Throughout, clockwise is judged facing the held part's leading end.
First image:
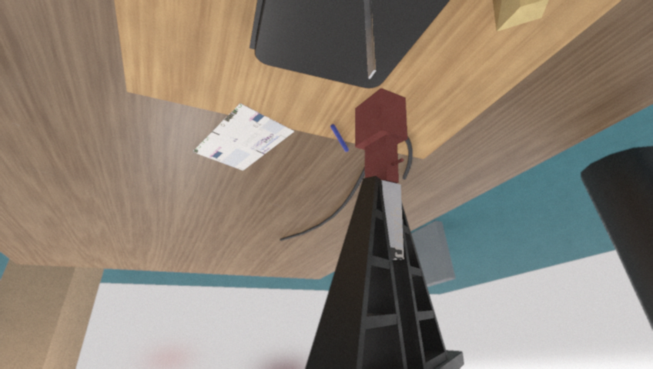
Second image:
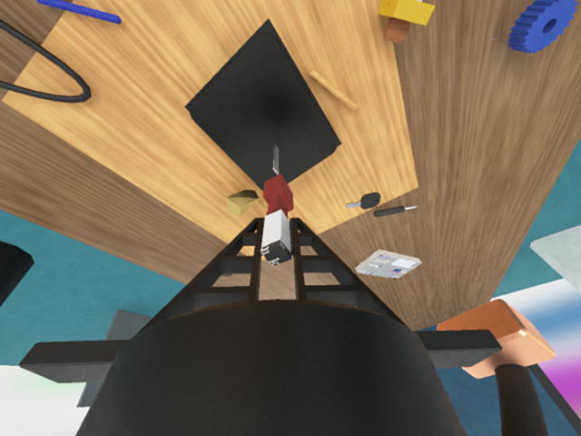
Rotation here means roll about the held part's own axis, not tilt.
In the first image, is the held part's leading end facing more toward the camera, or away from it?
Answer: away
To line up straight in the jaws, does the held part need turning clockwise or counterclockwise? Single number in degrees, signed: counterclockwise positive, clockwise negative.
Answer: 29
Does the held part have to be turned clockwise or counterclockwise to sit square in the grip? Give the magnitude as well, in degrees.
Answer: counterclockwise, 29°
